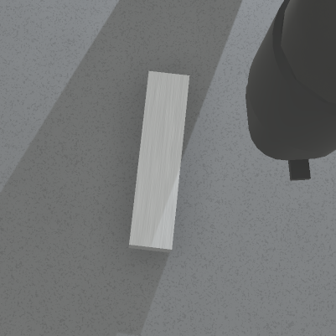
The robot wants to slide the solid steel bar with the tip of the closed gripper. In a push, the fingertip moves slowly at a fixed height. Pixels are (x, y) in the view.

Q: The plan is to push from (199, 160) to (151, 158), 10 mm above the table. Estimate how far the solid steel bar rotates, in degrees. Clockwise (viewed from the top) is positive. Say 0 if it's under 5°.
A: -10
